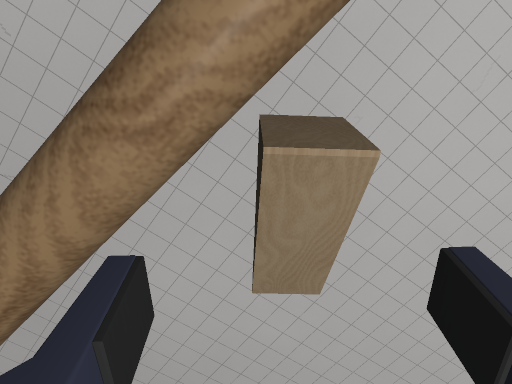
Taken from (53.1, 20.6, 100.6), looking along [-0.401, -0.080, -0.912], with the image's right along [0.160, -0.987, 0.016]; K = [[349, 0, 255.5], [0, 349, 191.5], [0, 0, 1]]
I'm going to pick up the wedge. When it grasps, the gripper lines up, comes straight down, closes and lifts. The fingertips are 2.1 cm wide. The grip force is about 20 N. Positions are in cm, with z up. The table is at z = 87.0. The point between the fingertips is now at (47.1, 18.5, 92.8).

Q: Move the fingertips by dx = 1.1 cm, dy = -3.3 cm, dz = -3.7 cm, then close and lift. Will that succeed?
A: No.

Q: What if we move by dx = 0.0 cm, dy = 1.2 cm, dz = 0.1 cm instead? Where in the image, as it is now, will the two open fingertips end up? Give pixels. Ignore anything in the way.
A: (105, 282) and (392, 275)

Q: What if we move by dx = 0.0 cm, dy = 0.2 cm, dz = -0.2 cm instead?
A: (146, 281) and (423, 273)

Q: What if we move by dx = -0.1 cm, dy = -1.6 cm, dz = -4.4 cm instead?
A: (219, 219) and (417, 214)

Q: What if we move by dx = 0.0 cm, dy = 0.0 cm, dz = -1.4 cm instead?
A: (161, 258) and (411, 251)

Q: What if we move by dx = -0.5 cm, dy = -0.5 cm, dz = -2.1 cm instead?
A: (180, 260) and (412, 254)

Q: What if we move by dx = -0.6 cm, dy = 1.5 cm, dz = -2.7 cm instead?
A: (125, 244) and (348, 238)

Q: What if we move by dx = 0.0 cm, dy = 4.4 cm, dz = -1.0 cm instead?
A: (6, 246) and (274, 239)
